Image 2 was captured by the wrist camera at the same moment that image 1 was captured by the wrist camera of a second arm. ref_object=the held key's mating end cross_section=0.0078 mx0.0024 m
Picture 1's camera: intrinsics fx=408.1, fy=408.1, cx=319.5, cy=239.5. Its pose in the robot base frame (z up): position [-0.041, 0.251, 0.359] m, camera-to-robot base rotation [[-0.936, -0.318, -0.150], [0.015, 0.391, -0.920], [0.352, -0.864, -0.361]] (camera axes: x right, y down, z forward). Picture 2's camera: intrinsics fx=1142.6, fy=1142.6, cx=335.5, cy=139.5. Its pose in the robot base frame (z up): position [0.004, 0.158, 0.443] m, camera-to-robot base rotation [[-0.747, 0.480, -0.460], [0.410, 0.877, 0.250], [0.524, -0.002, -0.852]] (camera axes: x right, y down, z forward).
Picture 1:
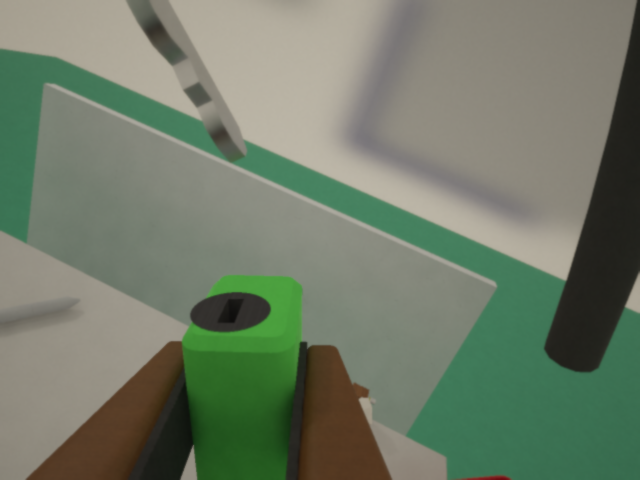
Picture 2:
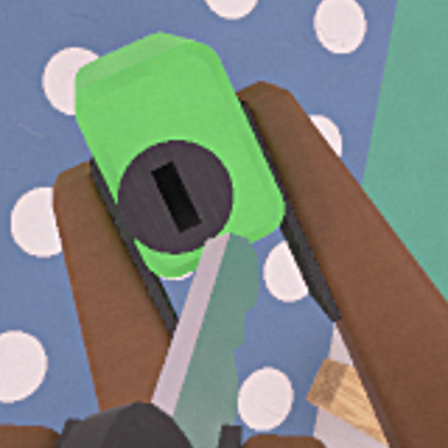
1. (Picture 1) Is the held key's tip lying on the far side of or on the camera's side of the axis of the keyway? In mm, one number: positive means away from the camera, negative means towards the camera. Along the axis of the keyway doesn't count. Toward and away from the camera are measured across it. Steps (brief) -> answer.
Tip at (238, 156), keyway at (231, 310)
Gap along the axis ≈ 27.1 mm
Pushed straight in, it lands at (246, 318)
Its miss has a component of 9.3 px towards the camera
Scale that way ≈ 2.95 px/mm
Offset = 9.3 / 2.95 = 3.2 mm
Answer: -3.2

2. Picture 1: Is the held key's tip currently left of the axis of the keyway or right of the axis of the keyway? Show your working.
Tip at (238, 156), keyway at (231, 310)
Gap along the axis ≈ 27.1 mm
Pushed straight in, it lands at (246, 318)
Its miss has a component of 14.7 px right
Scale that way ≈ 5.95 px/mm
Offset = 14.7 / 5.95 = 2.5 mm
Answer: Right

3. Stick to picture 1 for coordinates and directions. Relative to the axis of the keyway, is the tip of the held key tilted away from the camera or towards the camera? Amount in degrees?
8° away
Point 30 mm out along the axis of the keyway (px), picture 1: (220, 134)
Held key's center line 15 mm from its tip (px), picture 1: (179, 55)
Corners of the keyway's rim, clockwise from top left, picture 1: (228, 298), (244, 299), (234, 323), (216, 322)
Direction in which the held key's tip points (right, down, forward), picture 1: [0.40, 0.76, 0.50]
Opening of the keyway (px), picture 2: (176, 197)
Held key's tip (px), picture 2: (241, 251)
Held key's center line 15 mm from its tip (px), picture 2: (213, 349)
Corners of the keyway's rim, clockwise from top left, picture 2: (150, 171), (172, 160), (201, 222), (179, 233)
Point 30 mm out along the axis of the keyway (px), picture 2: (205, 248)
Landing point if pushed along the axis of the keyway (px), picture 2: (208, 204)

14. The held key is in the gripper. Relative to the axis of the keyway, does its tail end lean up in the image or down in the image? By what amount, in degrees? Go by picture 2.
22° down

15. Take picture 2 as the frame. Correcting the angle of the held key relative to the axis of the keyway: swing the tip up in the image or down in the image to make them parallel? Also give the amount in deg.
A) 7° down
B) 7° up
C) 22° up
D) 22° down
D

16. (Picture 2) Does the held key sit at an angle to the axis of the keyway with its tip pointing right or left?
Right

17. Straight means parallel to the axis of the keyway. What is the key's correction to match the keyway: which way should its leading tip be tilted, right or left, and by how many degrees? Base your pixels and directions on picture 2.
Left, 17 degrees

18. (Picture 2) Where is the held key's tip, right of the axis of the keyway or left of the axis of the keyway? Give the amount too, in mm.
3.9 mm right

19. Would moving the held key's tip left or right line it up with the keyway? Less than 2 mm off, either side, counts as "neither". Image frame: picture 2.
Left
